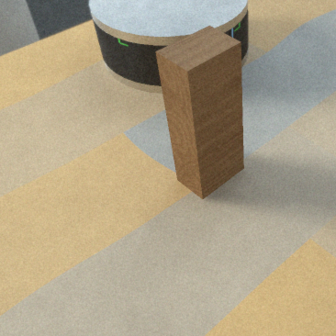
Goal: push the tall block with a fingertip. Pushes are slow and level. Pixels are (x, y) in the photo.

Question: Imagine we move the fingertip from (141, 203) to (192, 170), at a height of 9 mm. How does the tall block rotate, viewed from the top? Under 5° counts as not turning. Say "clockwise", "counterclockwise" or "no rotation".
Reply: no rotation
